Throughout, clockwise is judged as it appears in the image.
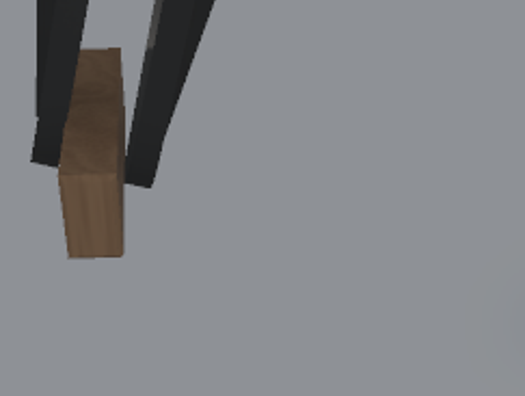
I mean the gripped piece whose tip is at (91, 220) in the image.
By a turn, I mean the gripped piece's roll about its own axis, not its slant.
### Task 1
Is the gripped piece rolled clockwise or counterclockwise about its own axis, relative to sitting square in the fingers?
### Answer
counterclockwise

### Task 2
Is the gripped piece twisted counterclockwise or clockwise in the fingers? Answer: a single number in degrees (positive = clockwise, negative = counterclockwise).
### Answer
-16
